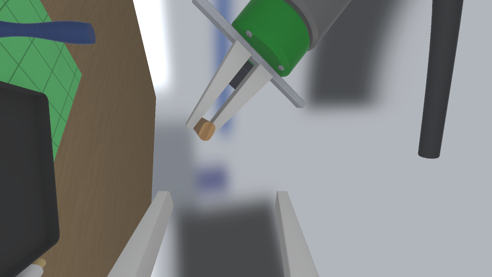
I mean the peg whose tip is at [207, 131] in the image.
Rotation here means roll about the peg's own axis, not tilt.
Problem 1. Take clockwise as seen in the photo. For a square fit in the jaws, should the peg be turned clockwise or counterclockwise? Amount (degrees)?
Clockwise, 11 deg
